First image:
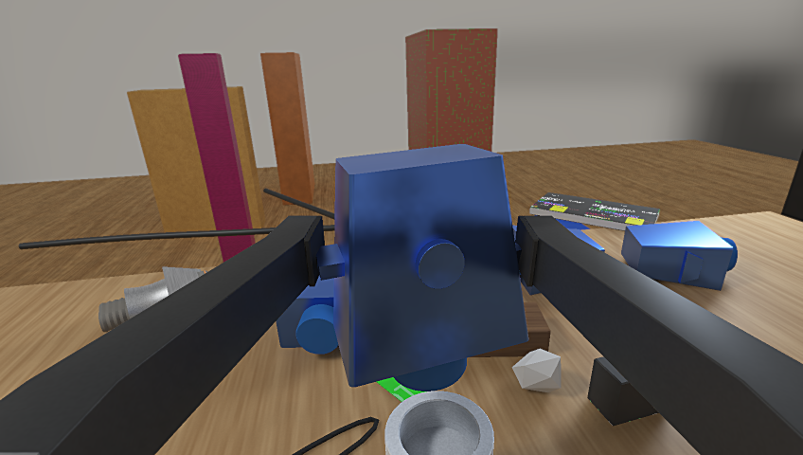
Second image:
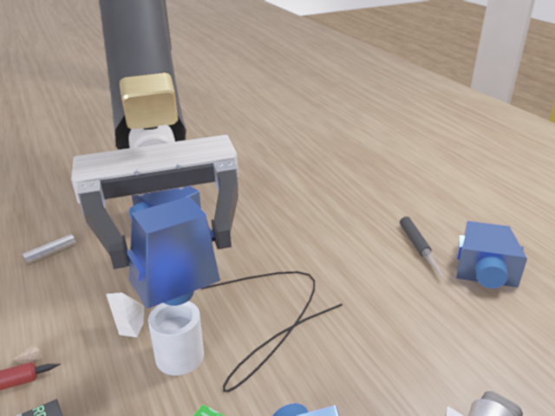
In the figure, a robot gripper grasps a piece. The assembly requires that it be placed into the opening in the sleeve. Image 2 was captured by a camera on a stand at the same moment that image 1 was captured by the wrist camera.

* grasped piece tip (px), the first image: [427, 365]
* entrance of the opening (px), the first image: [438, 430]
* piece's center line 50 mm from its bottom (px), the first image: [419, 226]
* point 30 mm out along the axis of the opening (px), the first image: [439, 361]
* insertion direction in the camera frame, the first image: [0.03, 0.93, 0.38]
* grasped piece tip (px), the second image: [175, 293]
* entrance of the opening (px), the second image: [174, 316]
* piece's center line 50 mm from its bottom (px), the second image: [171, 239]
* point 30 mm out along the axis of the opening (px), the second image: [169, 286]
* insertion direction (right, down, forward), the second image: [0.00, 0.85, 0.53]
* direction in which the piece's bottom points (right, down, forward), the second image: [-0.04, 0.83, 0.56]
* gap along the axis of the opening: 25 mm
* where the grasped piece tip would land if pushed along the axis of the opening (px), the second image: [179, 319]
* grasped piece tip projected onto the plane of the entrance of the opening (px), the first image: [428, 421]
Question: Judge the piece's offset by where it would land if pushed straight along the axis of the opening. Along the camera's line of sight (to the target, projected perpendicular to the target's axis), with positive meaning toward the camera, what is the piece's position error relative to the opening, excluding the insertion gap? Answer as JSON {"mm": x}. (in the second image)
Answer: {"mm": 4}
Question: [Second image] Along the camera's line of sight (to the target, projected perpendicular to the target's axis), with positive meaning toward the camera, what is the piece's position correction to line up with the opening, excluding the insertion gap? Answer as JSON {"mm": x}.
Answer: {"mm": -4}
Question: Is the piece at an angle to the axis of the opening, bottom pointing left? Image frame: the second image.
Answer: yes
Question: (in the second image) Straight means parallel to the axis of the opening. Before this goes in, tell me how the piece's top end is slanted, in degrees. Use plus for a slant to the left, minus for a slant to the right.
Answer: -2°
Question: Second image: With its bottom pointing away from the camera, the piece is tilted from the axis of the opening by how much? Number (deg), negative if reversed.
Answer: 2
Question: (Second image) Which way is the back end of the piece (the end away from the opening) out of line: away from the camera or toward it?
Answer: Toward it
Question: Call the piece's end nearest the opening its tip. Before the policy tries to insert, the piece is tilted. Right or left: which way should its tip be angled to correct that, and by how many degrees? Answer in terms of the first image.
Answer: Left, 2 degrees
